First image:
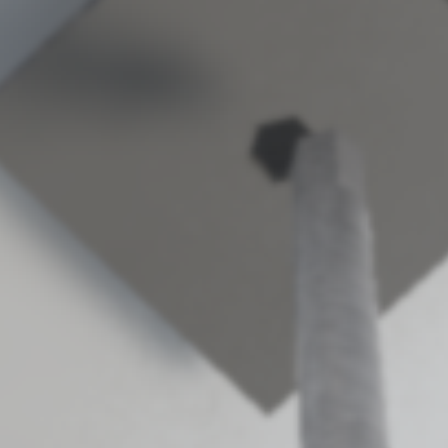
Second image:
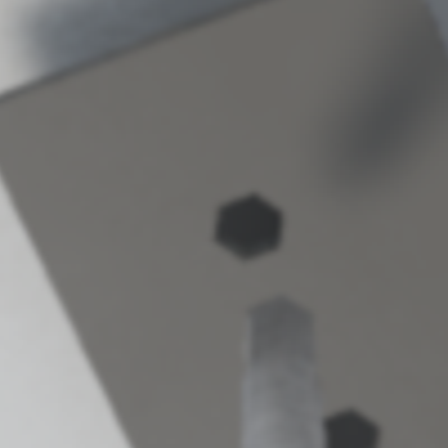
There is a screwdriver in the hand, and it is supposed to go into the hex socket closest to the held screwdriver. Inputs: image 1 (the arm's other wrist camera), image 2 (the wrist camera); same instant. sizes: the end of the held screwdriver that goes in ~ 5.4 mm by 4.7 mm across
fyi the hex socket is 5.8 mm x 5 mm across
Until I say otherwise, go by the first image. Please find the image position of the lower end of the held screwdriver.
[326, 159]
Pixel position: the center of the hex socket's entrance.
[284, 149]
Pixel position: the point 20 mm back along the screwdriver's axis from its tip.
[334, 287]
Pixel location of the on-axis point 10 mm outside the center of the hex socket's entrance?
[293, 205]
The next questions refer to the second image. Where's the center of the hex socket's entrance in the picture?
[249, 227]
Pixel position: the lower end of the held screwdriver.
[278, 326]
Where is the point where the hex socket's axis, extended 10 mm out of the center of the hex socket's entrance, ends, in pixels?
[250, 290]
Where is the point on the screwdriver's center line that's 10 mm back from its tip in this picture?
[281, 388]
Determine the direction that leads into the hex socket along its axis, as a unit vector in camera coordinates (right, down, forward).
[0.00, -0.35, 0.94]
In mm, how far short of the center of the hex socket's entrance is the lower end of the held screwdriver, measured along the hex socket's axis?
9.1 mm
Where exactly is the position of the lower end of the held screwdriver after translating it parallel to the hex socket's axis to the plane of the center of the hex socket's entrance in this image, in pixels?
[276, 268]
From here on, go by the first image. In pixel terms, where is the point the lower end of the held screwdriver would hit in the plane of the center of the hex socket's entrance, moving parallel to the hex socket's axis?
[316, 110]
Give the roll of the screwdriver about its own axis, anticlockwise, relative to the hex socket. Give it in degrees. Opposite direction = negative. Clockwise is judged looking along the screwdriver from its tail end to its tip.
+4
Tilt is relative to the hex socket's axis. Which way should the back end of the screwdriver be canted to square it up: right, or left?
It should be canted right.
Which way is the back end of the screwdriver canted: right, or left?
It's canted left.
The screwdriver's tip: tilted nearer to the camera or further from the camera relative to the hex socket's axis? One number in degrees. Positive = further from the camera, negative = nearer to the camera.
-1
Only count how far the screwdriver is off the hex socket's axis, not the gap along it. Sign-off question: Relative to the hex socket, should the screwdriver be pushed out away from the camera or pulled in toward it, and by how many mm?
Out away from the camera, 2.6 mm
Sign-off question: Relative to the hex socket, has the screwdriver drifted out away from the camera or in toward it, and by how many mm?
In toward the camera, 2.6 mm
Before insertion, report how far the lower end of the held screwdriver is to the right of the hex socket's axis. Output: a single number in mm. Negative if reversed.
+3.0
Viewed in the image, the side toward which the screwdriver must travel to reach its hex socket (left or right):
Left
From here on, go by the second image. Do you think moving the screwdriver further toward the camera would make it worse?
No
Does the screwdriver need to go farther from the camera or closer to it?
Closer to the camera, by 3.5 mm.
